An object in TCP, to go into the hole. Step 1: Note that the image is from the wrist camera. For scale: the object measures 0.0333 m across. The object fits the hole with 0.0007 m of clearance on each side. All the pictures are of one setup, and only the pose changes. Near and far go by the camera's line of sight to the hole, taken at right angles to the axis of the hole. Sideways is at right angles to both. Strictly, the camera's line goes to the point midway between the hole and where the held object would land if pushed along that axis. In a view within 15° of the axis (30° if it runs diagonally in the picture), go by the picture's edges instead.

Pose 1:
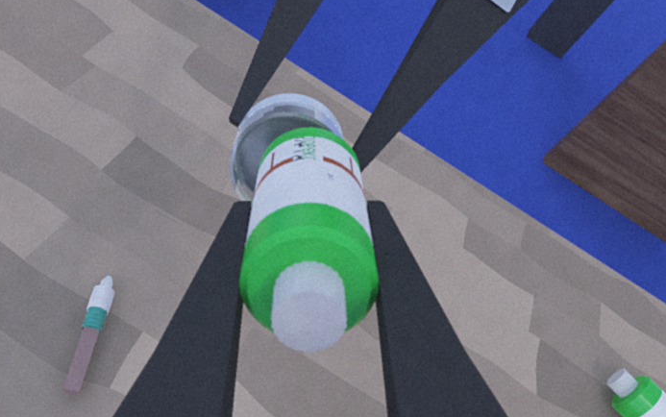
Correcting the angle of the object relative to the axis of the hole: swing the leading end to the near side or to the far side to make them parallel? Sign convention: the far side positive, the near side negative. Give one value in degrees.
2
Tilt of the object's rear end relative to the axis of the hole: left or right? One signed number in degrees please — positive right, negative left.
0
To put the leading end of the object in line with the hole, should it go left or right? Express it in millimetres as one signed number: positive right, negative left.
-7
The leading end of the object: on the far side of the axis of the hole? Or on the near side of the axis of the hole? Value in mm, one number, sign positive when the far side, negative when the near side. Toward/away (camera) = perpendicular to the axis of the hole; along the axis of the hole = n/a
0
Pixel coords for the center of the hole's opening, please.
(288, 169)

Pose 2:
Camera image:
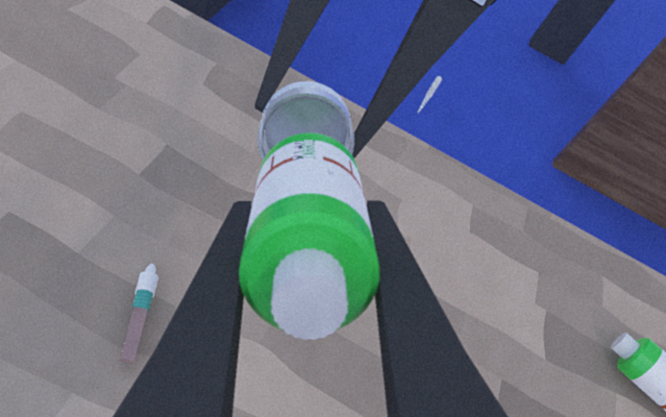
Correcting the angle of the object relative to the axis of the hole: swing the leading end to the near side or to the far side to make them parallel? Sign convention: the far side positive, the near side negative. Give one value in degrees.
0
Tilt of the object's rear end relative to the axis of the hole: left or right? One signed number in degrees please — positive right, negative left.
0
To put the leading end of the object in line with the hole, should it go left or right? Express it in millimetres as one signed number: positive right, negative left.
-1
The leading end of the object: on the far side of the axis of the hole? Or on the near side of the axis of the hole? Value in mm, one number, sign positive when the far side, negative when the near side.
-2
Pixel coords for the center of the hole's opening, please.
(306, 141)

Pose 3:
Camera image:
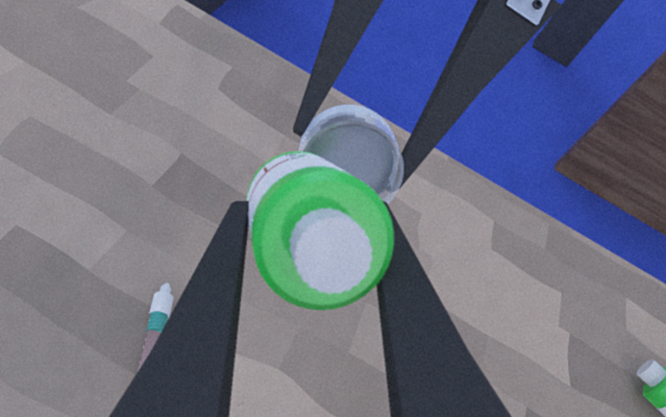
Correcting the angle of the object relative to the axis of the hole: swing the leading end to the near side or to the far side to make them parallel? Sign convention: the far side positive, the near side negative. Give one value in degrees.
-14
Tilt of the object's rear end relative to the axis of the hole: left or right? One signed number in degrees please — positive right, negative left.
8
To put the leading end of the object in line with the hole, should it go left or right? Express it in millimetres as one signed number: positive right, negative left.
20
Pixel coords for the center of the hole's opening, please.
(351, 171)

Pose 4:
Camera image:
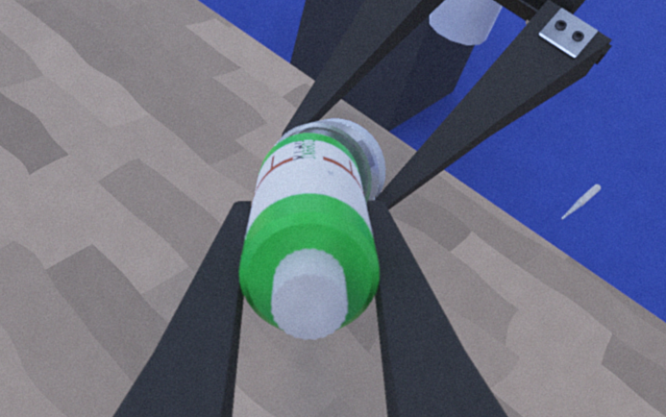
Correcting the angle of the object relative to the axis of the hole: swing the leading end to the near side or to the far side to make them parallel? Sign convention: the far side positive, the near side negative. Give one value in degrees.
-12
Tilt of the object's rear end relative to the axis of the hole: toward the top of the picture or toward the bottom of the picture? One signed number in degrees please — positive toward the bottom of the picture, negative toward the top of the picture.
18
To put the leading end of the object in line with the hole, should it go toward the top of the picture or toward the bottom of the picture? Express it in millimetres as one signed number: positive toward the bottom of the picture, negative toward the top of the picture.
1
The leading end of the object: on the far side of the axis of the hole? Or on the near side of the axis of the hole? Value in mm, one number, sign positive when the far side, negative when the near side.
-2
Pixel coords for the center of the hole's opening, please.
(317, 178)

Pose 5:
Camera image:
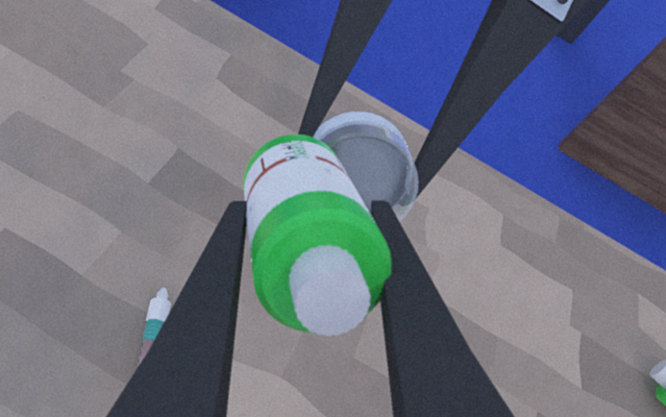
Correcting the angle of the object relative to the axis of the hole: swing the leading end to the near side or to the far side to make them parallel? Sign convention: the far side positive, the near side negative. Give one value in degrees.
-3
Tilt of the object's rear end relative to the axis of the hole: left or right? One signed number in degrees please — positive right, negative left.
8
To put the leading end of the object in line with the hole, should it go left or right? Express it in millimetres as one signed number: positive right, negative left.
23
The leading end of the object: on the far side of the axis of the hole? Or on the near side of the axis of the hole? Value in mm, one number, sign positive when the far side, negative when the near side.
-6
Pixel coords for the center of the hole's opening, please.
(360, 186)

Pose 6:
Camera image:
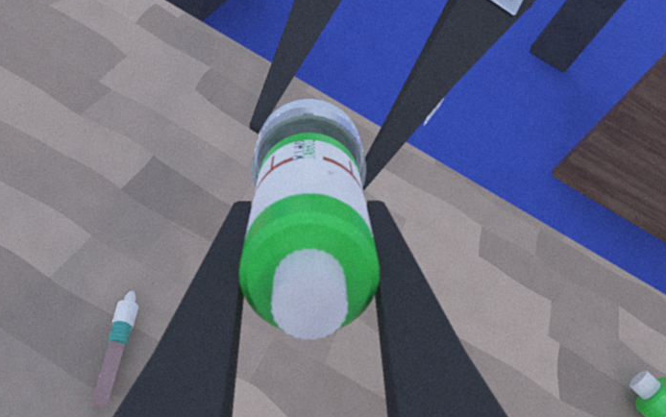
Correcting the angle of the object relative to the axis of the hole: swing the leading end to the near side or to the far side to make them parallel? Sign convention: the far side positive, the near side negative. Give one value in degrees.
0
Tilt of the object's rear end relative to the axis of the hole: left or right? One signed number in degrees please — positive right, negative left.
0
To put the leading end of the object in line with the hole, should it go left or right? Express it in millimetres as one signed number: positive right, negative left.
0
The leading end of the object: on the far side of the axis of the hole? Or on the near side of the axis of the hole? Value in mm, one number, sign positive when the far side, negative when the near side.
0
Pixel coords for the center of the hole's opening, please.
(309, 170)

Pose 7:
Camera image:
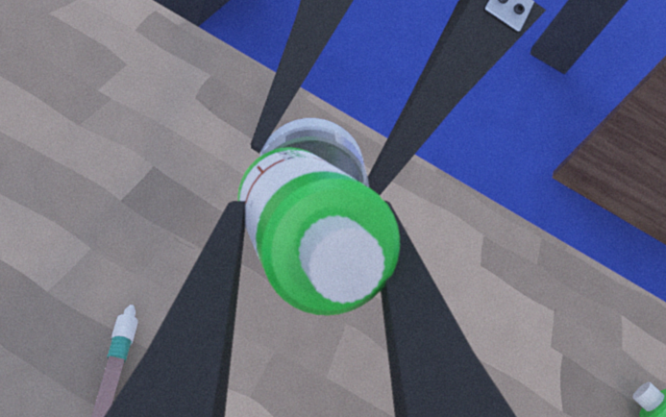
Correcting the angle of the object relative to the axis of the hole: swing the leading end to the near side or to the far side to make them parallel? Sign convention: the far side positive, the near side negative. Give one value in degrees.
-11
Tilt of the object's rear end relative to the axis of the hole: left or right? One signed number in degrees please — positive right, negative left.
11
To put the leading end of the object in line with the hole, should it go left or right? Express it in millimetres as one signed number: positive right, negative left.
8
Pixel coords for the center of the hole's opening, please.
(311, 192)

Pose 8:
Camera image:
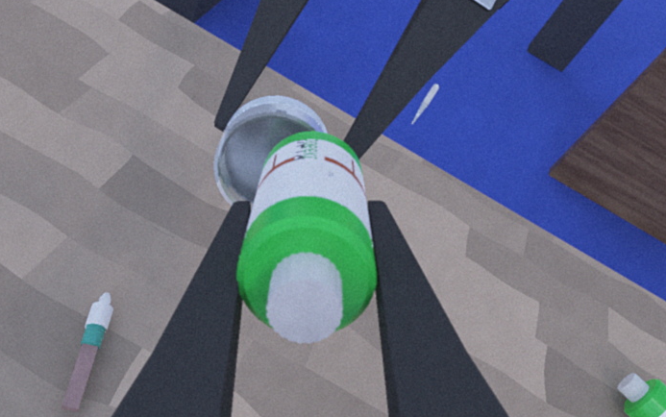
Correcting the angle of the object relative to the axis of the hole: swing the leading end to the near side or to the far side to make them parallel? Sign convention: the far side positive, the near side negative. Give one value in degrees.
1
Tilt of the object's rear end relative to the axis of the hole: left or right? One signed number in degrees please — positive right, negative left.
-2
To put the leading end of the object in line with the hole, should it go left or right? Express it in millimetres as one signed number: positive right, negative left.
-13
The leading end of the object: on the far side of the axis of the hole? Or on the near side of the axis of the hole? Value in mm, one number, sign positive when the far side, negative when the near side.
1
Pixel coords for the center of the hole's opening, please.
(272, 169)
